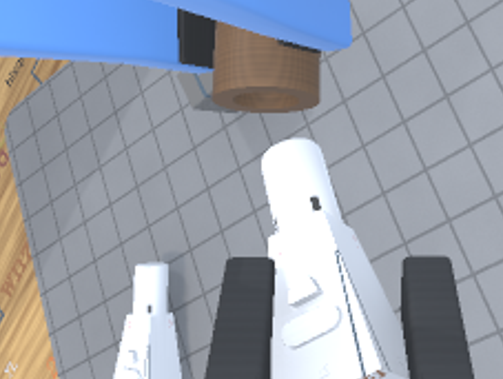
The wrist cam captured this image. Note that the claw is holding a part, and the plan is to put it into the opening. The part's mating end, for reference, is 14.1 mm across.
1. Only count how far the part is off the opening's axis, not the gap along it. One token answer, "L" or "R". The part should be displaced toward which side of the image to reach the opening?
L
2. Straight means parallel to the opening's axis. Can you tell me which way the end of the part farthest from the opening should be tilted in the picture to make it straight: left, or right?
Left
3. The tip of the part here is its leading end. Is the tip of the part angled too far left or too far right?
Too far left
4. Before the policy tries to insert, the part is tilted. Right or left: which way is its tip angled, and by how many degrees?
Left, 13 degrees
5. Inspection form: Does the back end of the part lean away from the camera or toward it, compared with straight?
The back end leans 25° toward the camera.
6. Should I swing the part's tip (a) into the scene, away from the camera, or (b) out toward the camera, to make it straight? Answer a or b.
b
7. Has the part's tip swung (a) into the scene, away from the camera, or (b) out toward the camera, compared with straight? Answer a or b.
a
